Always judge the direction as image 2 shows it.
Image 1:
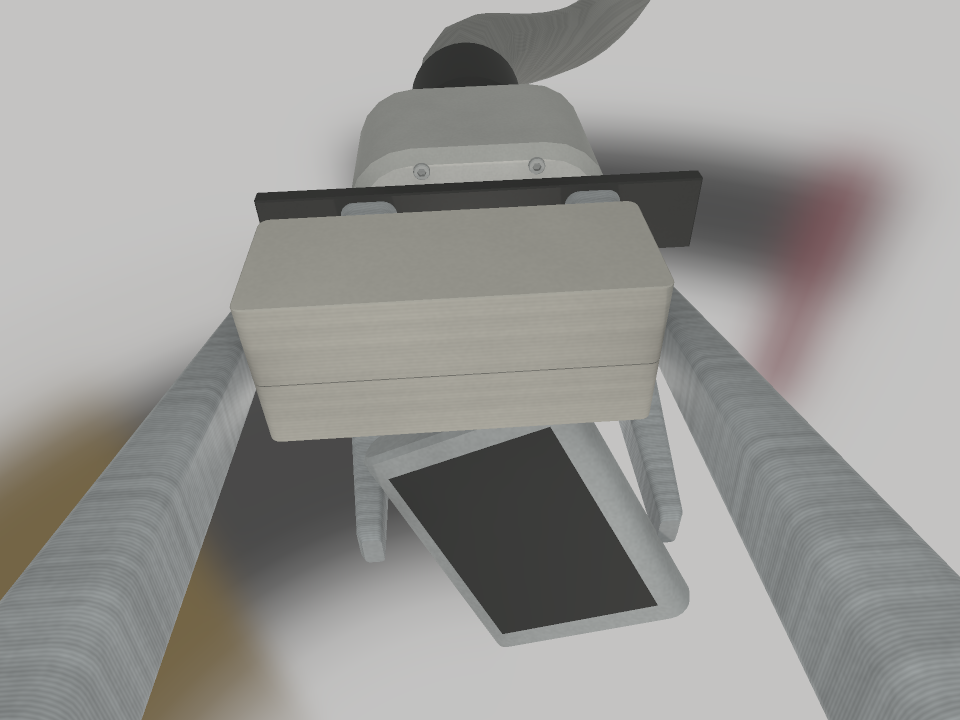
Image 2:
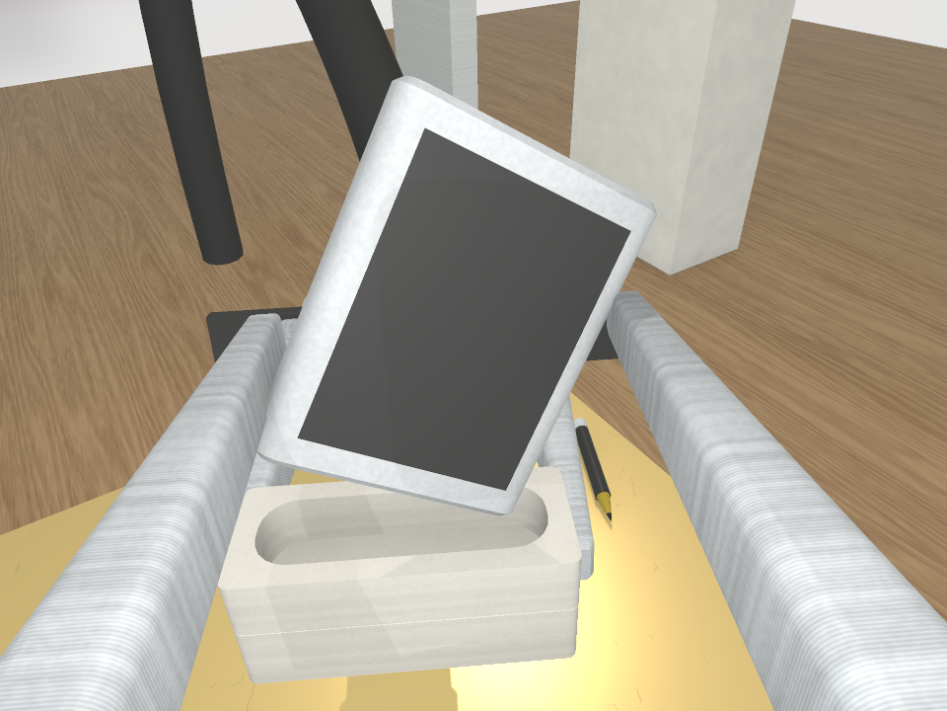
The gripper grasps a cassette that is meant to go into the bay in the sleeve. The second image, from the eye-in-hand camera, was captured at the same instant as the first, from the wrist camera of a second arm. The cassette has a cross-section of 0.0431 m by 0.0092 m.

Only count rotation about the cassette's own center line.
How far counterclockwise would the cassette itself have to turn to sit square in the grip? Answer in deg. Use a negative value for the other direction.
-19

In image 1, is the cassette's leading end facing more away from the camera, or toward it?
Toward
